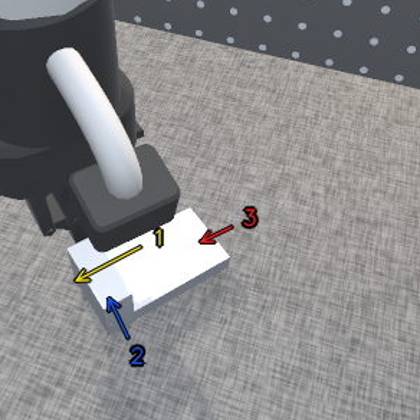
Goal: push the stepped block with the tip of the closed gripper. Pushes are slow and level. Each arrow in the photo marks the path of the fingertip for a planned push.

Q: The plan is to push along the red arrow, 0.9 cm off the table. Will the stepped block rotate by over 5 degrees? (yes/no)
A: no
